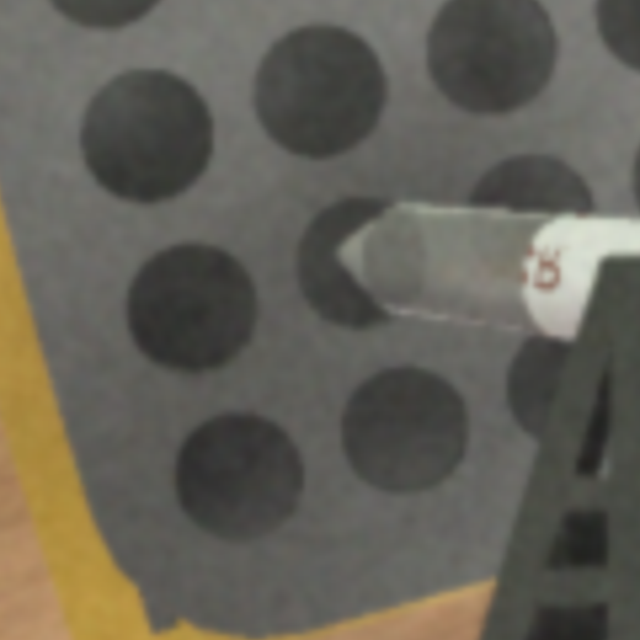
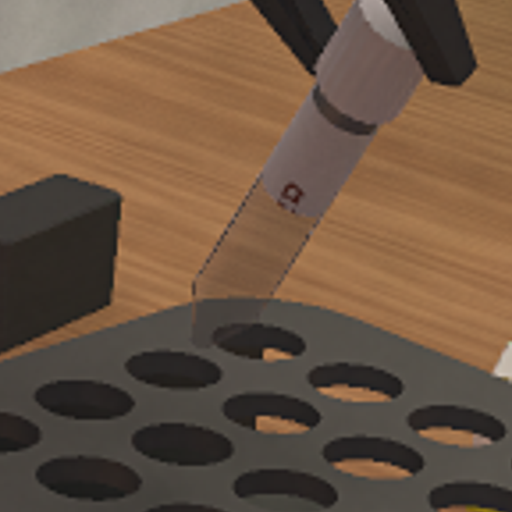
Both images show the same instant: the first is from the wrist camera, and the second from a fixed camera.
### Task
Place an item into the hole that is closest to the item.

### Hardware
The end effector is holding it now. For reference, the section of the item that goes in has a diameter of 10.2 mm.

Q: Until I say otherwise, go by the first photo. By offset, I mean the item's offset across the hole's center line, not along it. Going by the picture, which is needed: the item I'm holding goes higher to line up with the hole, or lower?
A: lower
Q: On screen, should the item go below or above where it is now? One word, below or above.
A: below
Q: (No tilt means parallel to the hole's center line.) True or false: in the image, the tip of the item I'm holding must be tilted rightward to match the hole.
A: True
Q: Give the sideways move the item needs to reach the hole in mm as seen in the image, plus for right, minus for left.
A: +2.1 mm
